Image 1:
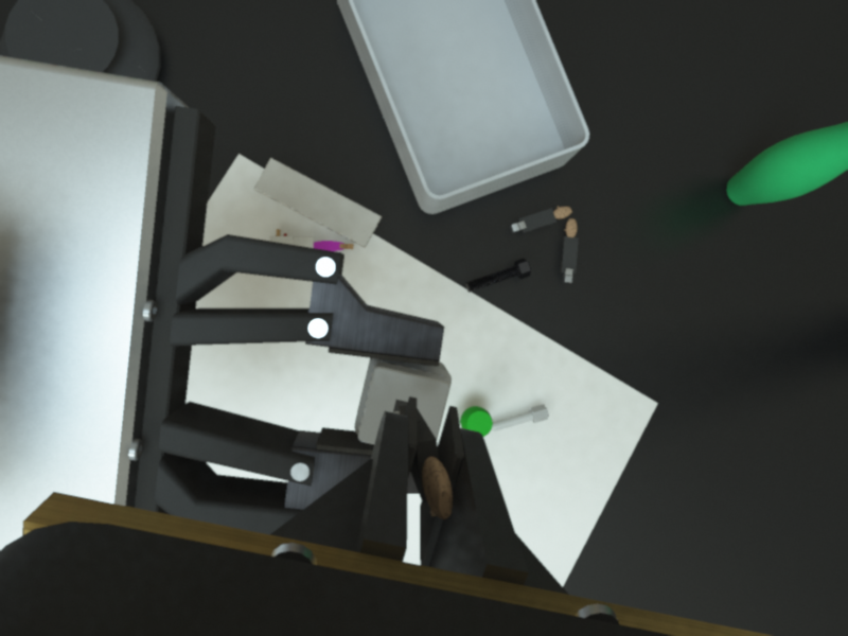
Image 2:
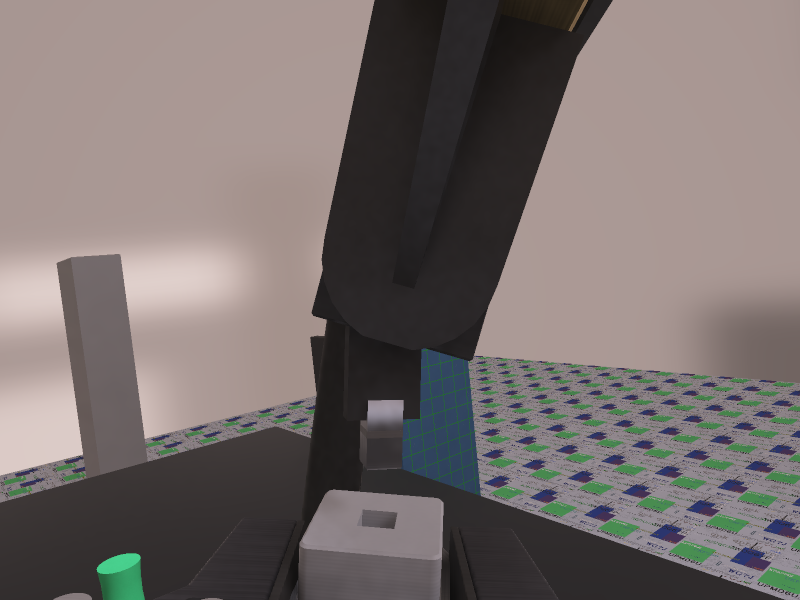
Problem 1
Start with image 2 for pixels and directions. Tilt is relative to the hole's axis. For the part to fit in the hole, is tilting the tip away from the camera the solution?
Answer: Yes

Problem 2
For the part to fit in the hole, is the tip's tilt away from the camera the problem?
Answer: No

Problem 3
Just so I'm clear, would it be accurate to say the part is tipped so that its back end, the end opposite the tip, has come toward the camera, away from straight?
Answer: No
